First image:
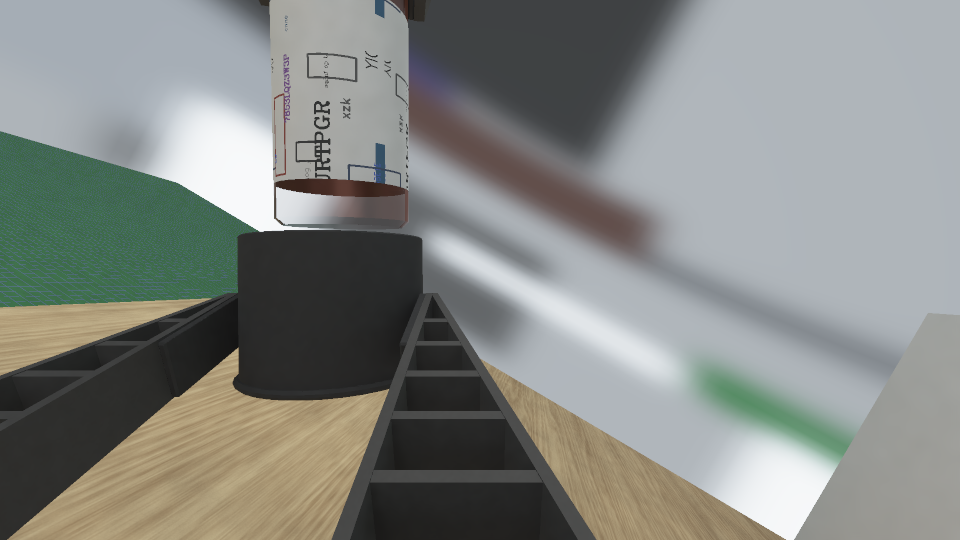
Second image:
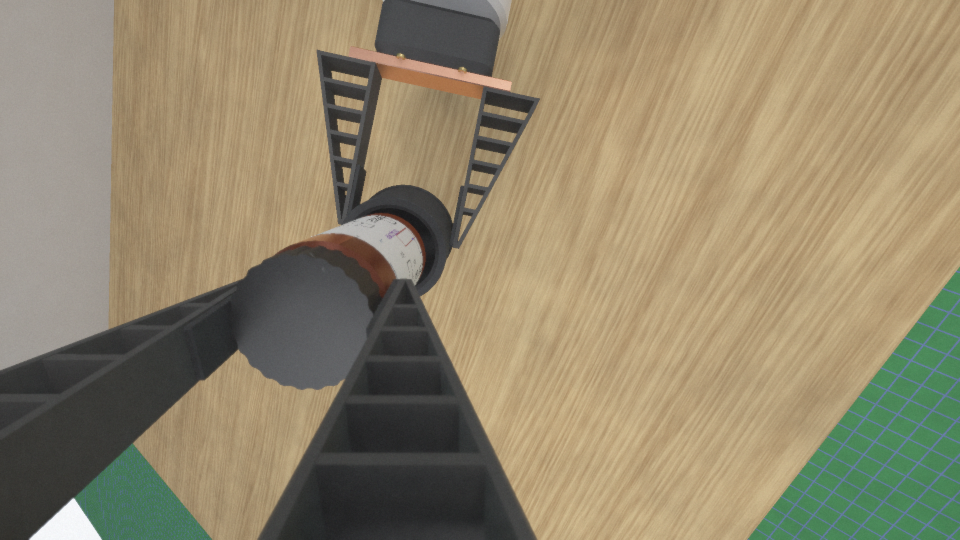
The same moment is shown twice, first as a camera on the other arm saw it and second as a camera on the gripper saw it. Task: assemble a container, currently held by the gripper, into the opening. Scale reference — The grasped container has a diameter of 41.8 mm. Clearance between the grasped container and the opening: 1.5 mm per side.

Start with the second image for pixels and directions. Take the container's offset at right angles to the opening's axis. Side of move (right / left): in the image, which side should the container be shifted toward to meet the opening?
Right

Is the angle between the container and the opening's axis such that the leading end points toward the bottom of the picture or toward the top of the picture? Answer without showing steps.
Down

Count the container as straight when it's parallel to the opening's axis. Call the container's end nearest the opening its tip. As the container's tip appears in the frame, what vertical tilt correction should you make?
Tip tilted up

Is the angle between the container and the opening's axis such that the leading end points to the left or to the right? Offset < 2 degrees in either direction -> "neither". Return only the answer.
neither

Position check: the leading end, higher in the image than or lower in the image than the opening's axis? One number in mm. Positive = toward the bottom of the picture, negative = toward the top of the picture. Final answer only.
0.1
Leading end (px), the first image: (344, 226)
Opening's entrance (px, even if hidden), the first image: (336, 238)
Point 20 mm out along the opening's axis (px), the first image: (335, 178)
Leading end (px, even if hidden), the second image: (384, 254)
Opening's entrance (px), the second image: (391, 252)
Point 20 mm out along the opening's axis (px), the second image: (382, 263)
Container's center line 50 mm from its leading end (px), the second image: (353, 280)
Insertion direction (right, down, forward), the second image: [0.00, -0.30, 0.95]
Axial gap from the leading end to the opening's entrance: 3.9 mm
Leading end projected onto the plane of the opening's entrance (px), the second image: (386, 252)
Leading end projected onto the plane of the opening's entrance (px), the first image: (344, 238)
